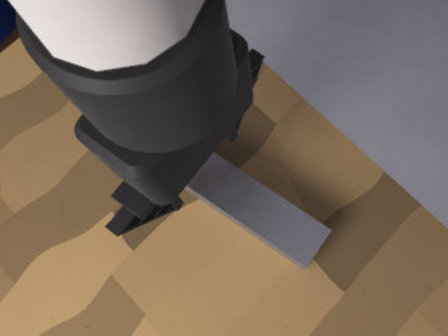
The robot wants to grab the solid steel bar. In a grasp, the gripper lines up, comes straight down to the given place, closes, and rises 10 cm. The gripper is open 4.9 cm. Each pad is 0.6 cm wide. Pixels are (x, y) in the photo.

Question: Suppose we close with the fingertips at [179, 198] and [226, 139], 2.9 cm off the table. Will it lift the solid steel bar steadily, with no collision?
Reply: No.
